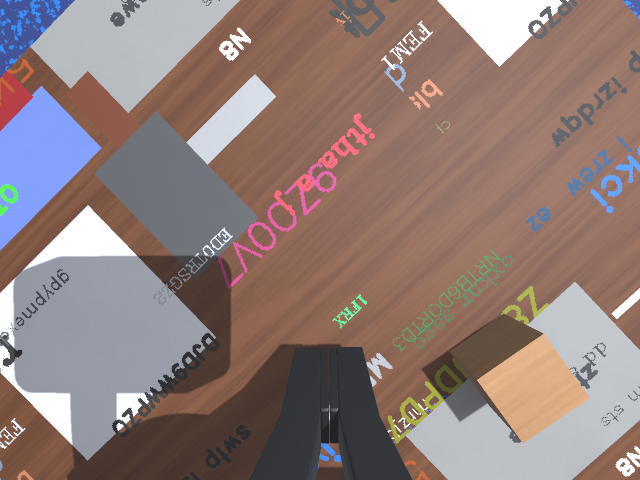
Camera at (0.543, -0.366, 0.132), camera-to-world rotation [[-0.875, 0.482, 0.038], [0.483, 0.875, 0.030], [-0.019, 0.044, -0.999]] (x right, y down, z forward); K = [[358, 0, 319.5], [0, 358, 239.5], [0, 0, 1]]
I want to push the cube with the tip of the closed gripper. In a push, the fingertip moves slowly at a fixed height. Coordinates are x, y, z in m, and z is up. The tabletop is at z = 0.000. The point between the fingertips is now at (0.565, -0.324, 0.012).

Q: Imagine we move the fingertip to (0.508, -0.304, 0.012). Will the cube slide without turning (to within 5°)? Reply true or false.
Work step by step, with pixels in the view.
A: The push goes from (328, 363) to (508, 332).
In the view, it goes mostly right.
The center of mass is at (512, 372).
The push's line passes above the center of mass.
Pushing right, above the center of mass, turns it clockwise.
Answer: false
